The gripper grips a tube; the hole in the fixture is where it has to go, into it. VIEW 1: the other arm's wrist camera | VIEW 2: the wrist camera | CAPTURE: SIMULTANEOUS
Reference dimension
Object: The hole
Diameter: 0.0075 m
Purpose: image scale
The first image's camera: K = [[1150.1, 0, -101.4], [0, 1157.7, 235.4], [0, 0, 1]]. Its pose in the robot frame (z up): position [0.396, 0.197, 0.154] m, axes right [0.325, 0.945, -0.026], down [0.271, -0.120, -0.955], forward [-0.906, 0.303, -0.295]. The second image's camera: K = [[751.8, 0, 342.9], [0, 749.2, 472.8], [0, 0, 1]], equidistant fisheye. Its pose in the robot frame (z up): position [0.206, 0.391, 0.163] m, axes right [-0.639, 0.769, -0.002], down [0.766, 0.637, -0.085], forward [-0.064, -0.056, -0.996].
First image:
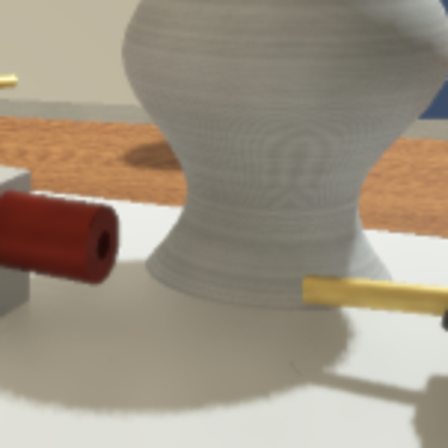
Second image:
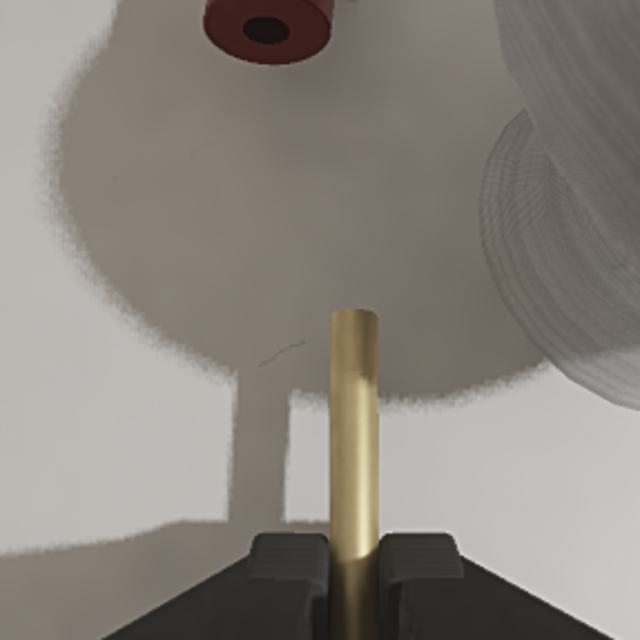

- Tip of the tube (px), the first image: (305, 288)
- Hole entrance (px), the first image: (103, 245)
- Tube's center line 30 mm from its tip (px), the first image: (442, 301)
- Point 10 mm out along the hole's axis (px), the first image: (141, 251)
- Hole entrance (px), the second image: (266, 30)
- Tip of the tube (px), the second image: (353, 317)
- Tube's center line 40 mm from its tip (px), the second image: (354, 597)
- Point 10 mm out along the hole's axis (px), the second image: (258, 79)
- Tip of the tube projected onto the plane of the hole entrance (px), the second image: (372, 64)
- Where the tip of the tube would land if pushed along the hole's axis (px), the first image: (131, 258)

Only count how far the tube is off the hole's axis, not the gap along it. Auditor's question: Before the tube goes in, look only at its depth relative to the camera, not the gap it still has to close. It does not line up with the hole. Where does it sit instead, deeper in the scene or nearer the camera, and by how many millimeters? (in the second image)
Deeper in the scene, 6.5 mm

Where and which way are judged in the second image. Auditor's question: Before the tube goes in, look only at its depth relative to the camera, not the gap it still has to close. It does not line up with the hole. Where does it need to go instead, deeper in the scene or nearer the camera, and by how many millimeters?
Nearer the camera, 6.5 mm

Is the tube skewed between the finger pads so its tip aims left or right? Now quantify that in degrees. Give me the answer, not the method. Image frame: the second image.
0°

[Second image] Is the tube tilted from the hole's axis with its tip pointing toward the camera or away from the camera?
Away

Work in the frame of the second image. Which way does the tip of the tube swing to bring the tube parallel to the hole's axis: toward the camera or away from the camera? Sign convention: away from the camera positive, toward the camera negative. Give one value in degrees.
-4

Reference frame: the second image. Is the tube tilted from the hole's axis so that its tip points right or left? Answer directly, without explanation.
Left

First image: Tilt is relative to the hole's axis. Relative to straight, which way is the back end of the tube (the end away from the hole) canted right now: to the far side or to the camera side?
Far side

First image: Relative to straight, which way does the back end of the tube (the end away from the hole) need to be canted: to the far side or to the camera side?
Camera side

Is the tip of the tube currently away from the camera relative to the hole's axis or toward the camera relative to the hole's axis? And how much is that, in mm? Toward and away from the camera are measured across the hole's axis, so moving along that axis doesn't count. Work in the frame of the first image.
Away, 18.7 mm

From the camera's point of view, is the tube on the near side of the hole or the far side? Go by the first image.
The far side.
